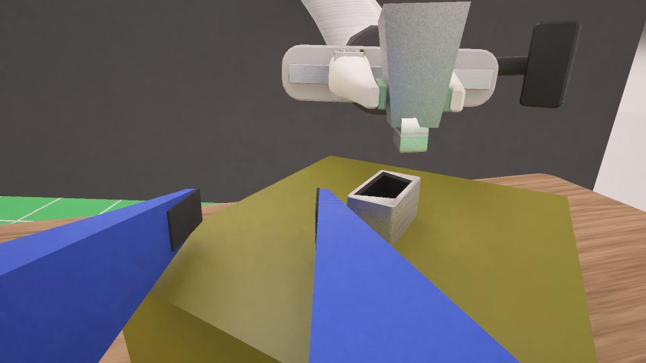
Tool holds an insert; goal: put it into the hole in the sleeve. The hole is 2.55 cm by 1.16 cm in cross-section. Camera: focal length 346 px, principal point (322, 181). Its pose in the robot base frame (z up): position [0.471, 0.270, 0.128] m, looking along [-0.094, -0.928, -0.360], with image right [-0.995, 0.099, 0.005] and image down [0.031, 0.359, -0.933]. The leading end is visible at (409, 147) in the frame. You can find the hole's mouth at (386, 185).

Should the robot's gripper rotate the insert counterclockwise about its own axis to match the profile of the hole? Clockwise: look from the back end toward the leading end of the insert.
No
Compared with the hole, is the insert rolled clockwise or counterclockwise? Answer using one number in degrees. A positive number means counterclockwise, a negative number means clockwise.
25
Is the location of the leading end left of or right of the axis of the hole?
Right
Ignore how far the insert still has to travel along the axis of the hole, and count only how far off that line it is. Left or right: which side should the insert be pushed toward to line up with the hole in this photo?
left
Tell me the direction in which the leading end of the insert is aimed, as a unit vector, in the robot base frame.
[0.00, 0.09, -1.00]
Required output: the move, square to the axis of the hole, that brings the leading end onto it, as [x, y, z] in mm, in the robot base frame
[6.6, -1.7, 0.0]
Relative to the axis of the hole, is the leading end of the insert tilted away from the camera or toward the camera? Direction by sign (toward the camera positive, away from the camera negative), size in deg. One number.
5
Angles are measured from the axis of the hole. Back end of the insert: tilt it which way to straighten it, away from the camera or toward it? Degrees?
Toward the camera, 5°
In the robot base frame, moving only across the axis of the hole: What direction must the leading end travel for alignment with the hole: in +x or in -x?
+x
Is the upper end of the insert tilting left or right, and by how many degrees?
Left, 2 degrees
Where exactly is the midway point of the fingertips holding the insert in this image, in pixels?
(414, 98)
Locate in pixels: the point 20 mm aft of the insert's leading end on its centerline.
(413, 88)
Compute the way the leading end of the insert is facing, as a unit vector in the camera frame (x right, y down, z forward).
[0.00, 0.96, 0.27]
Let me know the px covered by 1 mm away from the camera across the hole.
1.0
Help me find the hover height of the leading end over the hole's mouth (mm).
15 mm
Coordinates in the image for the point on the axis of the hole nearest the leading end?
(389, 146)
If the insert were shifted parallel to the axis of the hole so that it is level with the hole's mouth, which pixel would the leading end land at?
(405, 186)
